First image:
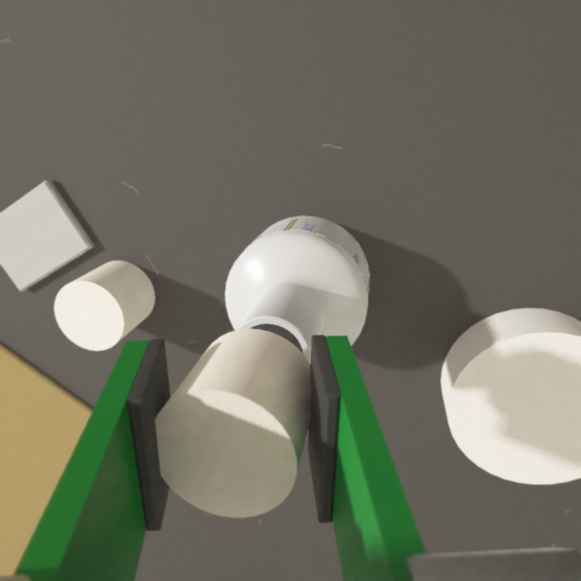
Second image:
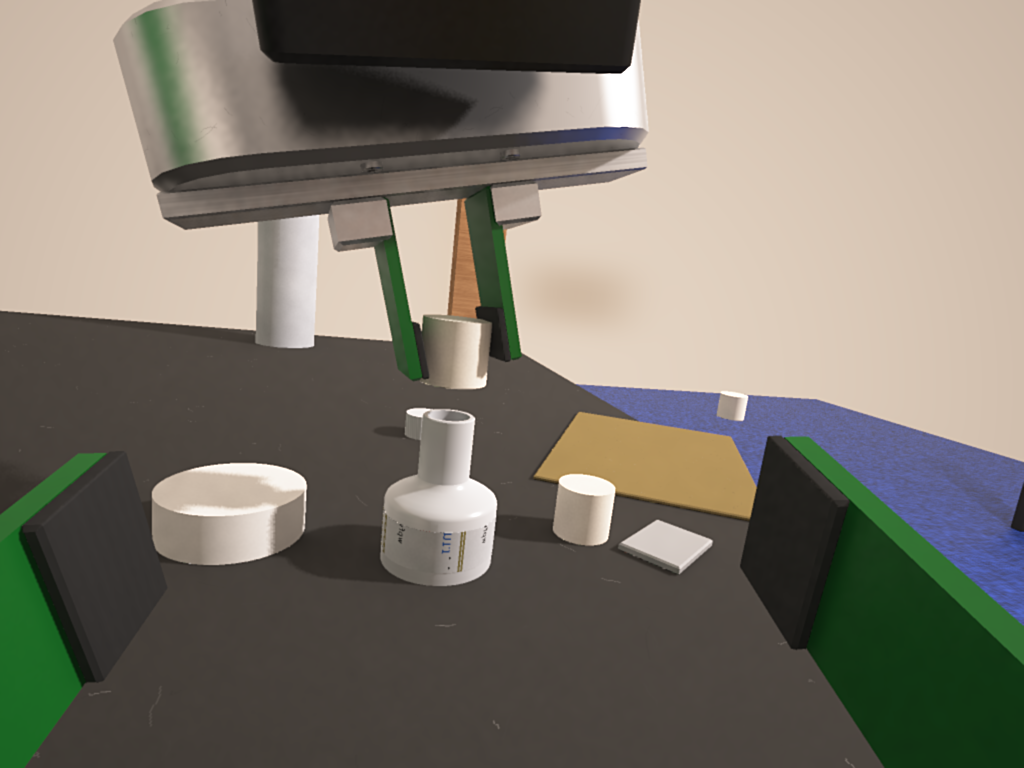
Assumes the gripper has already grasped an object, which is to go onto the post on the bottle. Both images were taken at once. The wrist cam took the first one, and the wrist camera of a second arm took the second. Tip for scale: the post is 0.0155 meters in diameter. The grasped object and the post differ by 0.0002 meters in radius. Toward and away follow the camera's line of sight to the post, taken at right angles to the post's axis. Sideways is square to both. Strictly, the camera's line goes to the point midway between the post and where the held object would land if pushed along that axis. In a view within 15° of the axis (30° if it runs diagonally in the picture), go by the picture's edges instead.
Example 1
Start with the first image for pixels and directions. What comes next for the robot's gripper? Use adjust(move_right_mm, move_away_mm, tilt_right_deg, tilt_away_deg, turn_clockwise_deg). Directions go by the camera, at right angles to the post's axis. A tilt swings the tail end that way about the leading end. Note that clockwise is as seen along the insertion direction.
adjust(-0.1, 0.2, 0, 0, 0)
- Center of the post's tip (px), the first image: x=270, y=354
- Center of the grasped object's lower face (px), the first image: x=257, y=382
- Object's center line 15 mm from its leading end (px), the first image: x=230, y=439
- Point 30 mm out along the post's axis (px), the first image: x=218, y=463
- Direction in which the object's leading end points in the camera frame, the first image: [0.19, -0.33, 0.92]
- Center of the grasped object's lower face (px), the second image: x=451, y=382
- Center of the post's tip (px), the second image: x=449, y=415
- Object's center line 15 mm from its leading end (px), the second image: x=456, y=331
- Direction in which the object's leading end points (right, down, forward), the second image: [-0.11, 0.98, 0.18]
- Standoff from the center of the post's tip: 10.2 mm
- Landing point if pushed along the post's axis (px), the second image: x=448, y=415
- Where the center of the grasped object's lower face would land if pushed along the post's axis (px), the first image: x=270, y=354
